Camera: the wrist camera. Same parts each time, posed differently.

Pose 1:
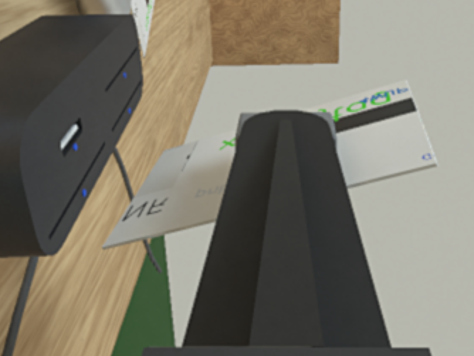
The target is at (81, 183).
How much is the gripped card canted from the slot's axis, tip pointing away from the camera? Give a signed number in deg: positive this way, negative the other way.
17
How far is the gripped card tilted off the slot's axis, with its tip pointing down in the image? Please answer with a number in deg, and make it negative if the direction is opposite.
12
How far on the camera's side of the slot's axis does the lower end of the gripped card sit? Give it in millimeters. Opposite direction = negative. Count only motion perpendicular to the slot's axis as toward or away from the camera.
-1.6
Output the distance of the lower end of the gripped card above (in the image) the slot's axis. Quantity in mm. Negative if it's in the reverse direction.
-3.4
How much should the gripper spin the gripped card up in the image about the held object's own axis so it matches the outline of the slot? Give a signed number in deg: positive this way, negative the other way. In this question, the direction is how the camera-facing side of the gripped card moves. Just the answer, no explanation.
-1
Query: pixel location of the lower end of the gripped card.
(138, 192)
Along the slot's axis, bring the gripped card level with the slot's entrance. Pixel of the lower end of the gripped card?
(83, 194)
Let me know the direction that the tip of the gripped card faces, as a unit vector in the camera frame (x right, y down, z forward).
[-0.94, 0.27, 0.22]

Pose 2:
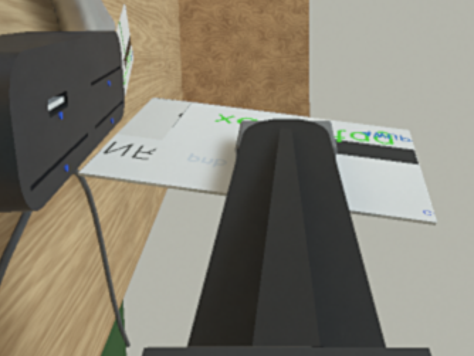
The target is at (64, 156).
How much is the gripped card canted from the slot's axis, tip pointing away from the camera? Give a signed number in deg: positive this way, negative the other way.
10
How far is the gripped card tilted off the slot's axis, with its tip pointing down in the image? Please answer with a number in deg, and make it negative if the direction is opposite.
-9
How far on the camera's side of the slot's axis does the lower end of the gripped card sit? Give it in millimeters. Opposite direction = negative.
1.1
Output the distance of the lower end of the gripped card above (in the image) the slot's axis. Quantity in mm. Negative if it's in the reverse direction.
7.2
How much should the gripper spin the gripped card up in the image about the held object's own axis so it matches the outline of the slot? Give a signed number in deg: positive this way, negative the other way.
11
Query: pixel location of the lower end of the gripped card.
(121, 130)
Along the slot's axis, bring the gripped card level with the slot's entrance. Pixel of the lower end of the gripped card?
(62, 131)
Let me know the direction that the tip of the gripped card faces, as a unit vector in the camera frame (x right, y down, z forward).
[-0.99, -0.13, 0.06]

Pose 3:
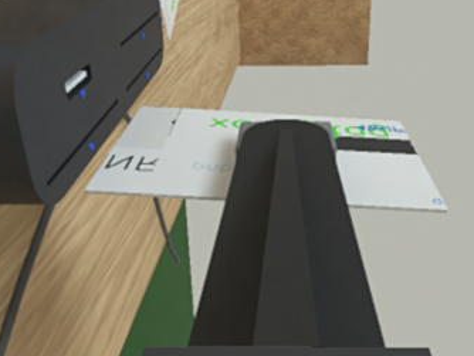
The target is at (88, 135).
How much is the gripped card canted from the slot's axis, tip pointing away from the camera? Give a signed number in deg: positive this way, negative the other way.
-2
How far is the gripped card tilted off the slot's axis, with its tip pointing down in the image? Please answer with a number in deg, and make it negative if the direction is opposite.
-3
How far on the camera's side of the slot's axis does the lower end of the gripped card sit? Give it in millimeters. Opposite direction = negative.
-2.7
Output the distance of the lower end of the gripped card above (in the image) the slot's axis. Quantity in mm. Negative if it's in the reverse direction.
-2.0
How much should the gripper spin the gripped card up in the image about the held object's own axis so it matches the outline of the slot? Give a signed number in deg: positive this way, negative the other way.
0
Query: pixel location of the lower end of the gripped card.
(117, 142)
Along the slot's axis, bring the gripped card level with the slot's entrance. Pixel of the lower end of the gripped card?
(92, 142)
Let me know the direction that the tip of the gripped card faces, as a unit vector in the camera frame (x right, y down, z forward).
[-1.00, -0.06, -0.03]

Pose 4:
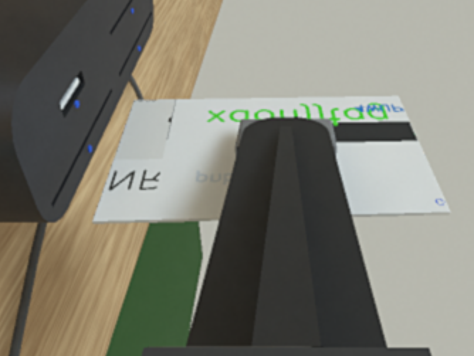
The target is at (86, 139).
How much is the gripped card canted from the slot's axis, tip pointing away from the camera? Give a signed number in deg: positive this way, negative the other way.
-3
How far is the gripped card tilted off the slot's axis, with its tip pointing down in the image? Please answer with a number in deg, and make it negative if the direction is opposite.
1
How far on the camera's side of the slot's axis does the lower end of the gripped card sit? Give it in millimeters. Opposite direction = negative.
4.8
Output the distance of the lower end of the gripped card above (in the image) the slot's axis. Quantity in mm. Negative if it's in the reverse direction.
-3.8
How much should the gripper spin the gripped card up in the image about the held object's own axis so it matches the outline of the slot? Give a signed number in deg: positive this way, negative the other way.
-1
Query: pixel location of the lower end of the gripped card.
(116, 152)
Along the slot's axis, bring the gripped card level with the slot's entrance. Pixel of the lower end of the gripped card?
(79, 152)
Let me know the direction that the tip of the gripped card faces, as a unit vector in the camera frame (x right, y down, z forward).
[-1.00, 0.02, -0.05]

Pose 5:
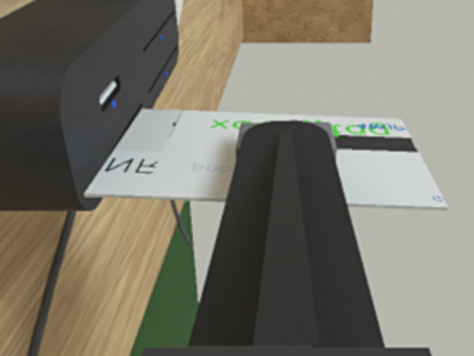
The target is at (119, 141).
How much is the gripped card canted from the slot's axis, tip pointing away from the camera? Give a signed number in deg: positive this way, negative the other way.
-1
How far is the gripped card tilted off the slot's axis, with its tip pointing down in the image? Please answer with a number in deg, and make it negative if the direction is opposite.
-2
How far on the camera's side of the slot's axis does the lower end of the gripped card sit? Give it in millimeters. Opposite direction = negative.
7.0
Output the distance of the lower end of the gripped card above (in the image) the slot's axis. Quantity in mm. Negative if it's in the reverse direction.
-1.1
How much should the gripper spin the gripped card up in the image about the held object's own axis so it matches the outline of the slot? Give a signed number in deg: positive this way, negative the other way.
-3
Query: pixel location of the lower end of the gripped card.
(117, 145)
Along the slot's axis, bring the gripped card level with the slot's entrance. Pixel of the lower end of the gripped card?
(111, 145)
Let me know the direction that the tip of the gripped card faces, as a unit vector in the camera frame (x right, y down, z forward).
[-1.00, -0.04, -0.01]

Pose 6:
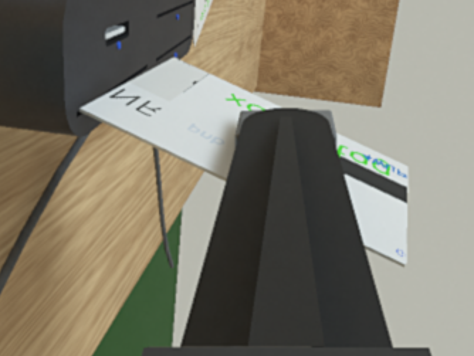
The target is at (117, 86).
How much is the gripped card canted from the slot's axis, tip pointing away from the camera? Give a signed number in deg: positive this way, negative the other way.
3
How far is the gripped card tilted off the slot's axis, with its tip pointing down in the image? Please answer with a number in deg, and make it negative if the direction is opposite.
-18
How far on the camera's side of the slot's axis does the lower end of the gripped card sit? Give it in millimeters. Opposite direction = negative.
0.3
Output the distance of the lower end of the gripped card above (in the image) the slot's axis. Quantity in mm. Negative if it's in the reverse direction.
2.6
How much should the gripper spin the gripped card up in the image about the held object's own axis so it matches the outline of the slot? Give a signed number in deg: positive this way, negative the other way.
4
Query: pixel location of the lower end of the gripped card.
(133, 79)
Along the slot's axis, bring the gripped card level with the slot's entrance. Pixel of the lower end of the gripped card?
(118, 77)
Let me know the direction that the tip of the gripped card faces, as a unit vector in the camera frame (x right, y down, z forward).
[-0.90, -0.43, 0.06]

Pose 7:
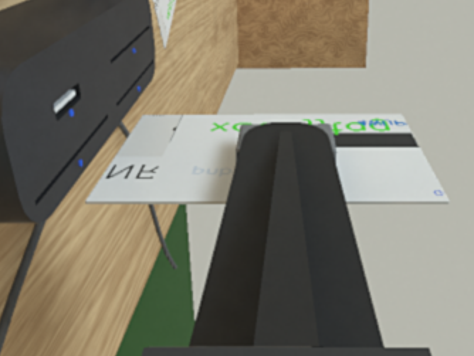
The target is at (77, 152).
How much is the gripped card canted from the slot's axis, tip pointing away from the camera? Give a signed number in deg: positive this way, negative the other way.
0
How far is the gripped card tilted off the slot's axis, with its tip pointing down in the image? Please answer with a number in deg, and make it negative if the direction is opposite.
0
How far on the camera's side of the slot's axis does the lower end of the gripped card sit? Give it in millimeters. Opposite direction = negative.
0.0
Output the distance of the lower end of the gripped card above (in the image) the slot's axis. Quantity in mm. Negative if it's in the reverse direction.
0.0
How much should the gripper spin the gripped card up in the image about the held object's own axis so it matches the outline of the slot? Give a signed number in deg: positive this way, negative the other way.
0
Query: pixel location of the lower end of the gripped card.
(118, 152)
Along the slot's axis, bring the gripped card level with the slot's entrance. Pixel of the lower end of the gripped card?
(77, 152)
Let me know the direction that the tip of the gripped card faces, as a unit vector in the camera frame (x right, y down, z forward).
[-1.00, 0.00, 0.01]

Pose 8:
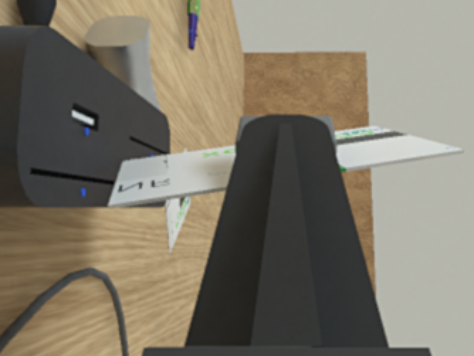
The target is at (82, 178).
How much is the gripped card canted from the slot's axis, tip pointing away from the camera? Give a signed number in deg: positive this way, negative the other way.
-13
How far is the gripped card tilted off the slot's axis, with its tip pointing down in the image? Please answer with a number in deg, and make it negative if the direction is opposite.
9
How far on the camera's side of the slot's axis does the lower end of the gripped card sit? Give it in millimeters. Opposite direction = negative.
-5.6
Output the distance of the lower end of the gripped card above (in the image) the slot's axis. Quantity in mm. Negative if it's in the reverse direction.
-0.5
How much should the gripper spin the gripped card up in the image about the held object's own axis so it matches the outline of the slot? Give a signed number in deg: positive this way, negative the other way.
16
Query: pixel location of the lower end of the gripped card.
(116, 180)
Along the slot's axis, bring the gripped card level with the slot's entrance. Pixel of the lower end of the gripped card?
(91, 180)
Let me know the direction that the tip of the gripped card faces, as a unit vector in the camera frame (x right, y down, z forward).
[-0.97, 0.13, -0.22]
